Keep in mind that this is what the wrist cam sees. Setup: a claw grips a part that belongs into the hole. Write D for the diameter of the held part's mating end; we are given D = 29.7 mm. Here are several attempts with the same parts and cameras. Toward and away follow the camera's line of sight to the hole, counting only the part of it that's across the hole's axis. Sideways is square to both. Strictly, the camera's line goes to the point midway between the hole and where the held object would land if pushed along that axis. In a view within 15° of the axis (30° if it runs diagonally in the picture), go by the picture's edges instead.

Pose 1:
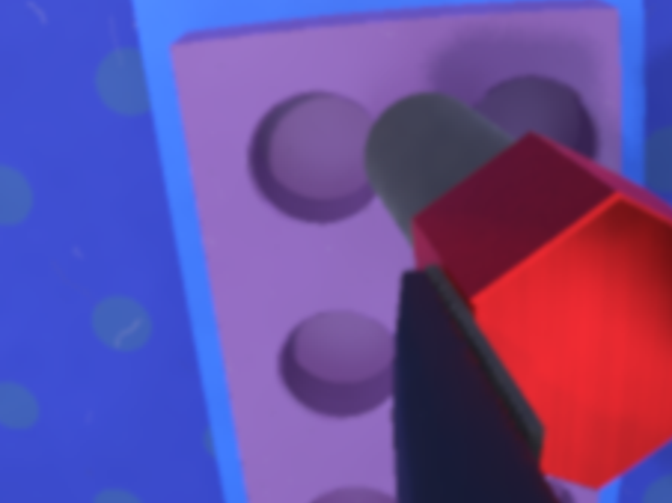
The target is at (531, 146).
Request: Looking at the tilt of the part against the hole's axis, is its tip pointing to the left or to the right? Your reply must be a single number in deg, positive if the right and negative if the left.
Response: -11
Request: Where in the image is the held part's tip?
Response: (426, 155)

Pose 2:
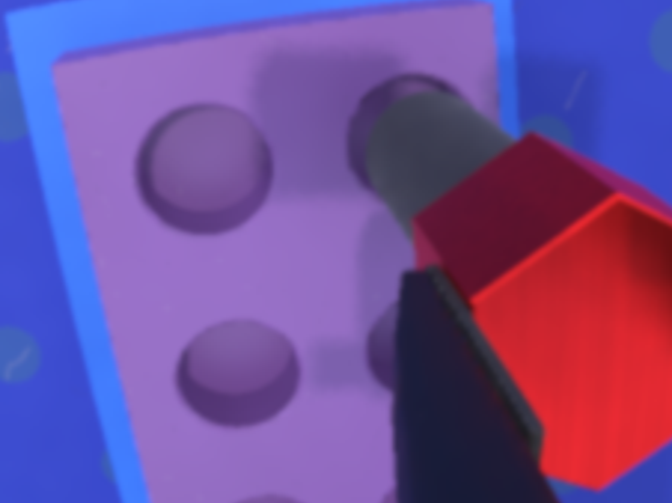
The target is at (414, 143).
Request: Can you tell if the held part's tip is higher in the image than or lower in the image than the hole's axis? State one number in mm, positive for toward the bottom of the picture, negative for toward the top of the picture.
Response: -0.9
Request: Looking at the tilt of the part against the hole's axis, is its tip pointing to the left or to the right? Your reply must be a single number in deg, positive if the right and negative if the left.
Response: 0
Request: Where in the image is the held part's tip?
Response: (428, 153)

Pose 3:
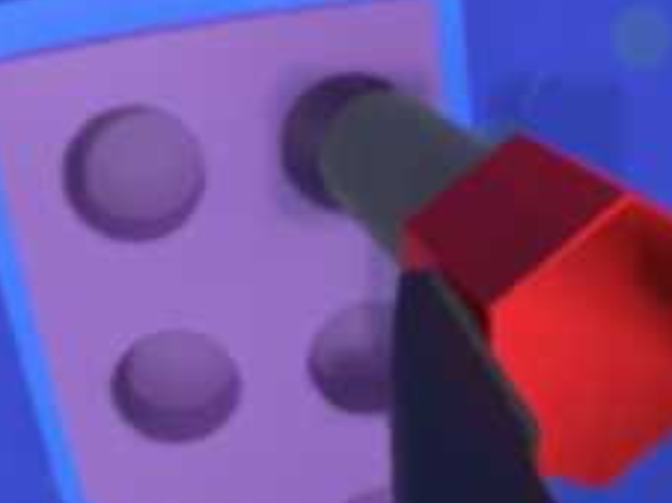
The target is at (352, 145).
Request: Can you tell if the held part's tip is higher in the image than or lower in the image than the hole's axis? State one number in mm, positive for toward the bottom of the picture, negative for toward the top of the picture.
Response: 0.5
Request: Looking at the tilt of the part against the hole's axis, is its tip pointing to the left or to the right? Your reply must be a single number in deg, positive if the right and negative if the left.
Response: -8
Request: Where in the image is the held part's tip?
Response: (382, 154)

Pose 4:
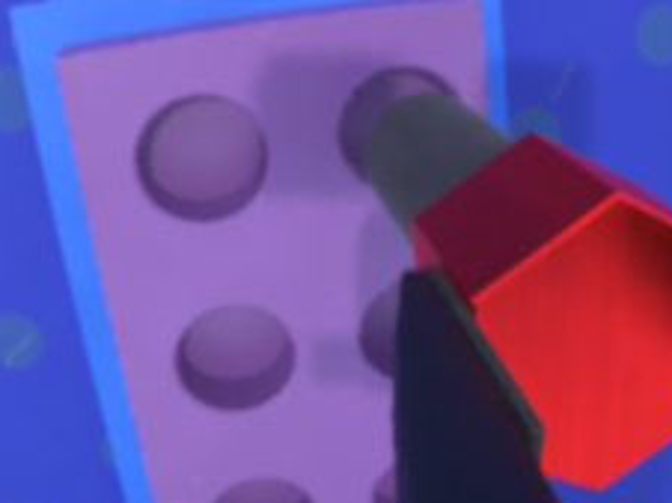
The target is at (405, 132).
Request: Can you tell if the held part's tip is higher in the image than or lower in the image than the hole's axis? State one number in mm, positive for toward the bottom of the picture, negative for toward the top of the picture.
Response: 0.0
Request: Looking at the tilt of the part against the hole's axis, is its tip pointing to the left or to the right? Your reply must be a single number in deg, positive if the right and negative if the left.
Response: 0
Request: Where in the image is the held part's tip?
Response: (426, 155)

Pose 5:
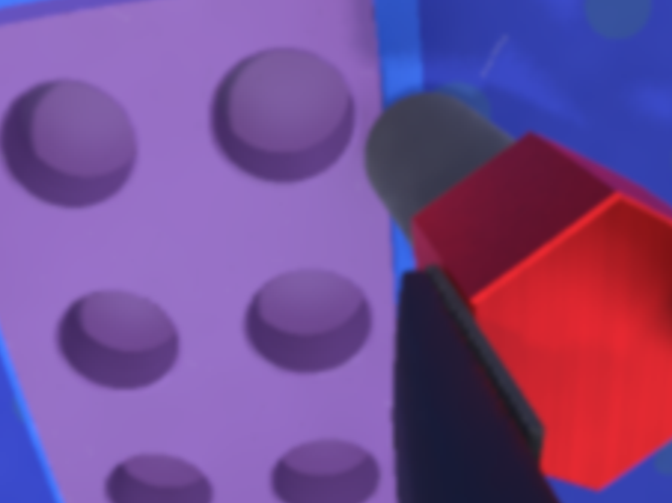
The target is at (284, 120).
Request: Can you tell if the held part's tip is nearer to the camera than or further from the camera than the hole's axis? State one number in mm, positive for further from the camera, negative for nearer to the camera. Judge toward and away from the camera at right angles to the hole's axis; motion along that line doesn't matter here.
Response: 14.7
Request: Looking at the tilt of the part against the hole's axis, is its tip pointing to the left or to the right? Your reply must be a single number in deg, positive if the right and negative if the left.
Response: -7
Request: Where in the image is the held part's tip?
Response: (426, 155)
